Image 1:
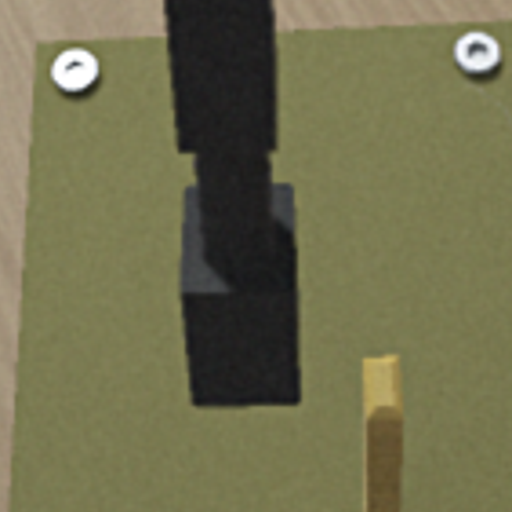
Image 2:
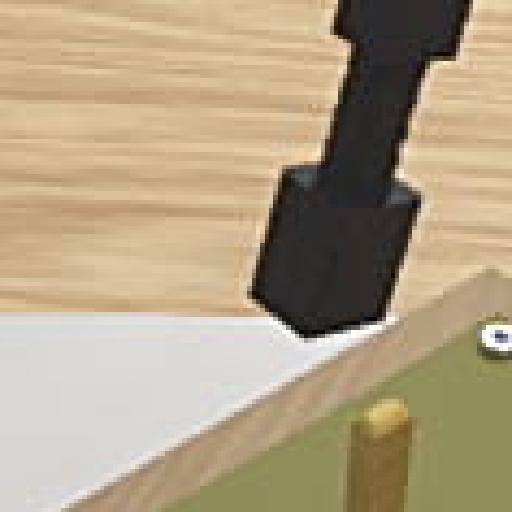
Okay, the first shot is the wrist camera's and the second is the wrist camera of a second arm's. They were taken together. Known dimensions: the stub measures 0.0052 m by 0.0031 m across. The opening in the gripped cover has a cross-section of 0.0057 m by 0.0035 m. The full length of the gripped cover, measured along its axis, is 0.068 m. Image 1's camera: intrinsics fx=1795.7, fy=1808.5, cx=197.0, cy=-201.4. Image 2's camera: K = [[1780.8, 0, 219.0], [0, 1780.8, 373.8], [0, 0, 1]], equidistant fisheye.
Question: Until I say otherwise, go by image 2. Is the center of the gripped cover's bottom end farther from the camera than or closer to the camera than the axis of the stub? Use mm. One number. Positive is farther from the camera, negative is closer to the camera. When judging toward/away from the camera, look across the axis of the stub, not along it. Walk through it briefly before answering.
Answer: Image 2: lower end at [315, 310], stub at [383, 411]
Image 1: lower end at [246, 352], stub at [383, 384]
Let g be the gap along the axis, d the offset away from image 2's camera, and s the offset to the right in image 2
s ≈ -7.2 mm
In image 2 it looks 9.1 mm out along the axis: 0.73 g + 0.68 d + 0.02 s = 9.1
In image 1 it looks -11.3 mm across the axis (right is positive): -0.76 d + 0.65 s = -11.3
Solving: g = 4.5 mm, d = 8.7 mm
Final answer: 8.7
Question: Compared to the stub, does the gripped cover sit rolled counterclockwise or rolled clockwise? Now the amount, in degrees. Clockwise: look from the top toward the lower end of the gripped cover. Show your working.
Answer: Across its lower end, its midline runs from [285, 287] to [346, 334]
Matched to the stub, that would run from [285, 287] to [347, 333]
So it's rolled about 1° clockwise
Final answer: 1 degree clockwise
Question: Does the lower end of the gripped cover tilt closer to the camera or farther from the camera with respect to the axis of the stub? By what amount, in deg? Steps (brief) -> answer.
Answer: If it were straight, the gripped cover would be seen about 50° from end-on
It's seen about 62° from end-on
Its top leans 62 - 50 = 12° farther from the camera, so its lower end points closer to the camera
Final answer: 12 degrees closer
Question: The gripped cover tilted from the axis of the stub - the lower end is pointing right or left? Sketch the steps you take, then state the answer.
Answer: Lower end at [315, 310]
30 mm back along its center line: [399, 24]
If it were straight, that would be at [329, 42]
The difference has a component of 67.9 px right
At about 11.47 px/mm, that's 67.9 / 11.47 = 5.9 mm
Its top leans asin(5.9 / 30) = 11° that way, so its lower end points left
Final answer: Left
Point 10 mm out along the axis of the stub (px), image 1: [384, 335]
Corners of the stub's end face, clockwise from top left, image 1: [372, 363], [390, 362], [394, 405], [375, 406]
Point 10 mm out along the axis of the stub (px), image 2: [391, 330]
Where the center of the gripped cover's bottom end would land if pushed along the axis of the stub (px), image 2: [313, 345]
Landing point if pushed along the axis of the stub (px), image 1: [249, 373]
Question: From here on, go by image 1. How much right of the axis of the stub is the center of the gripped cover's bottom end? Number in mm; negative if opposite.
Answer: -11.2
